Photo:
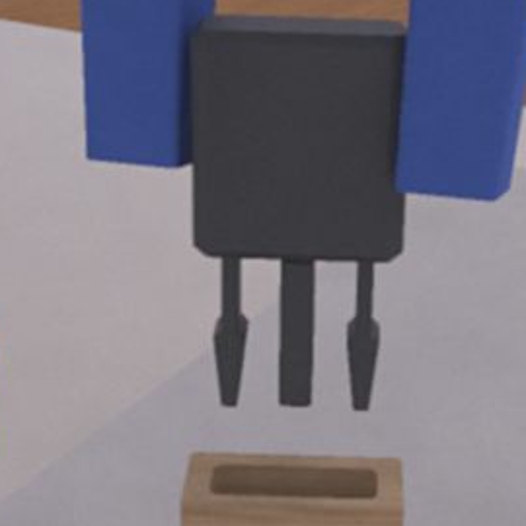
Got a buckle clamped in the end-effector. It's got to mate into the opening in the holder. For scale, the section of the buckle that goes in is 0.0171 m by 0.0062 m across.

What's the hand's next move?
It's lined up and straight, so slide it straight in.
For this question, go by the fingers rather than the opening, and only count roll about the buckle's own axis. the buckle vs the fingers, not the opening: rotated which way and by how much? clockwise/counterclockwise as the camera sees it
counterclockwise, 13.7°
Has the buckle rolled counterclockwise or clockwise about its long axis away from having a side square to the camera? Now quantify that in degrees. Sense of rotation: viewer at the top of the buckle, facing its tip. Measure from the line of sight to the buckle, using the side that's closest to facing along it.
1.8 degrees clockwise
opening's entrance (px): (294, 481)
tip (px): (295, 396)
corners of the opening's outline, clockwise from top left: (213, 464), (377, 468), (377, 499), (207, 494)
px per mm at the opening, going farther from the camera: 4.3
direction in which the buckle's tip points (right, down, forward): [-0.03, 0.91, 0.41]
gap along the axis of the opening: 10.0 mm
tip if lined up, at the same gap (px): (295, 397)
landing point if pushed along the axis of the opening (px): (294, 480)
